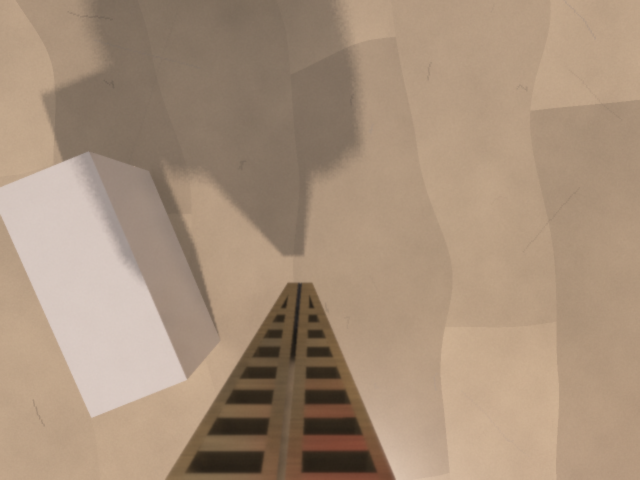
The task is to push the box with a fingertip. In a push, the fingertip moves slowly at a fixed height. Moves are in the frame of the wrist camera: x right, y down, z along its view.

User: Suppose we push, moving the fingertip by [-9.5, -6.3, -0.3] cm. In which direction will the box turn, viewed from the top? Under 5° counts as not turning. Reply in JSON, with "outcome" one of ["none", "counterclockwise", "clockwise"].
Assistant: {"outcome": "counterclockwise"}

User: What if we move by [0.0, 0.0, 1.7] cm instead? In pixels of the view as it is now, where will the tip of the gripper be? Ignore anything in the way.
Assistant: [302, 292]

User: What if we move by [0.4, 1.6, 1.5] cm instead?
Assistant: [311, 328]

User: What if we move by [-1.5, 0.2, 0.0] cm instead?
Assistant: [263, 305]
